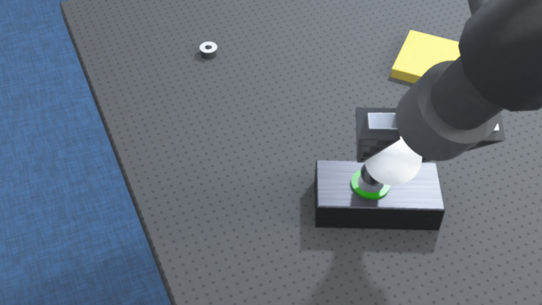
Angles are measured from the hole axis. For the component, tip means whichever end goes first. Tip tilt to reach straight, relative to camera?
23° toward the camera.
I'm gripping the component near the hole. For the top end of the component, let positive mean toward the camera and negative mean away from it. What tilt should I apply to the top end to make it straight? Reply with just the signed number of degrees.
-23
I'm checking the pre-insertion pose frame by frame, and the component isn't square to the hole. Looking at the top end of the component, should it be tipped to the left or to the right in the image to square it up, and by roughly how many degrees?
To the left, about 16°
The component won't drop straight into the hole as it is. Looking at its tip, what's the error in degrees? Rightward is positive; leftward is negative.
-16°
